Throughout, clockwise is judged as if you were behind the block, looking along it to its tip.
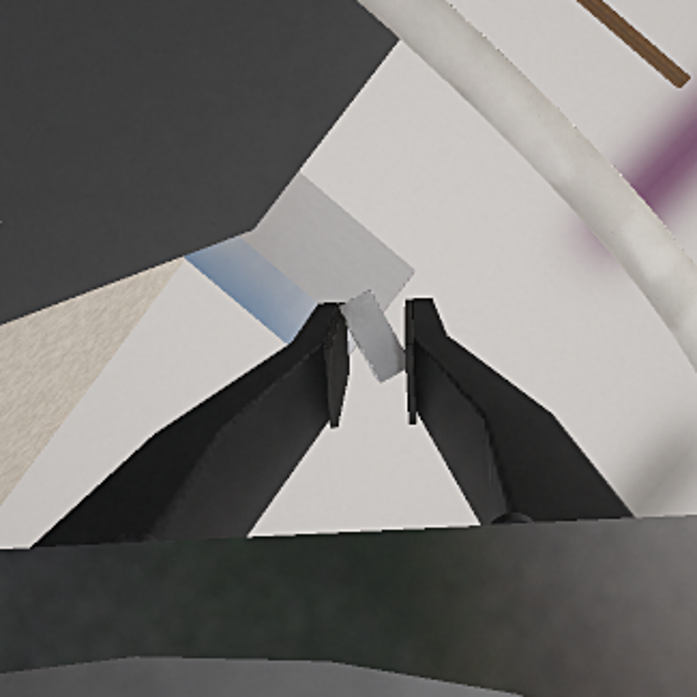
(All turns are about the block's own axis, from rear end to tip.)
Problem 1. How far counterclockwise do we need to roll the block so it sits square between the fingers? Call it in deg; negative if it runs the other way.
-26

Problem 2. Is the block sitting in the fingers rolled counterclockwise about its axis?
Yes
